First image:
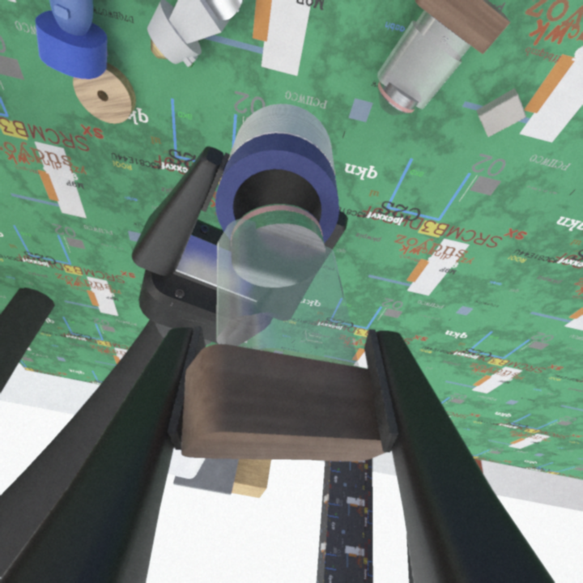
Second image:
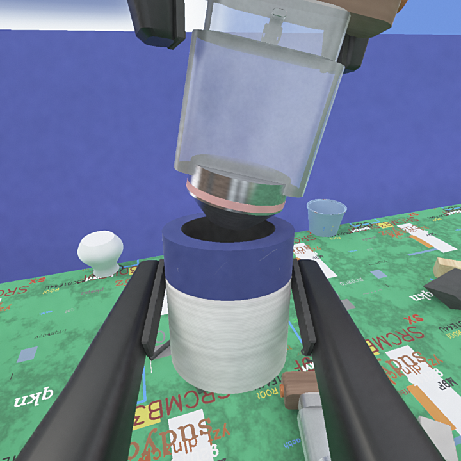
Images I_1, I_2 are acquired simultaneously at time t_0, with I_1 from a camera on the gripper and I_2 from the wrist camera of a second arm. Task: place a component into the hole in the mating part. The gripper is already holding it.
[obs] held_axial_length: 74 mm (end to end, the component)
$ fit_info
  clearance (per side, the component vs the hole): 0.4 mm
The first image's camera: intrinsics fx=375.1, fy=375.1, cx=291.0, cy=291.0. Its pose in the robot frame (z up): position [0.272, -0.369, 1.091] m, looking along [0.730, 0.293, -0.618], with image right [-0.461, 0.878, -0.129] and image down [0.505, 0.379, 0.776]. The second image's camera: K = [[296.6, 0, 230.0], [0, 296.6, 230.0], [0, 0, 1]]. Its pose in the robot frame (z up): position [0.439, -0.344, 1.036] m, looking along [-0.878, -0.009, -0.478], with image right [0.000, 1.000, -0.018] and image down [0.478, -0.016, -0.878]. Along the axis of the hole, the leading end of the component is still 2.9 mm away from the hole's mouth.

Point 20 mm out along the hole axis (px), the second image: (228, 163)

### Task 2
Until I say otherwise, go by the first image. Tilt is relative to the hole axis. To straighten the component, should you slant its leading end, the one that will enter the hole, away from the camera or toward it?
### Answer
away

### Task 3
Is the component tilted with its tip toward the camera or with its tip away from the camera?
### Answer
It's tilted 10° with its tip toward the camera.
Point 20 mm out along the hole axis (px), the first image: (273, 245)
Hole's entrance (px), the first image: (277, 211)
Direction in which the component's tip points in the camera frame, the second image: [-0.21, 0.89, 0.40]
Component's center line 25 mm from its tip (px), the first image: (281, 279)
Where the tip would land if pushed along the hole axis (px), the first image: (275, 217)

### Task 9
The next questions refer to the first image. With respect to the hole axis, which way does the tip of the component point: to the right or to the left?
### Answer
Left

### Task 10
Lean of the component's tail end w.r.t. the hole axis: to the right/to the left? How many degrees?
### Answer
9° right
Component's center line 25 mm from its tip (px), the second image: (248, 139)

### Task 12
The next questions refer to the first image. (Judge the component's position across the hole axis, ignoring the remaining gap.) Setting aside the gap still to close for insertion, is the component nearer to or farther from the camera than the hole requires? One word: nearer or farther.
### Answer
farther

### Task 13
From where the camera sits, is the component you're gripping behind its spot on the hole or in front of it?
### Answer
Behind
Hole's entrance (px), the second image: (228, 226)
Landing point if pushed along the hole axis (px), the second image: (229, 228)
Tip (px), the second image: (229, 220)
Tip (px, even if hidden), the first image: (274, 222)
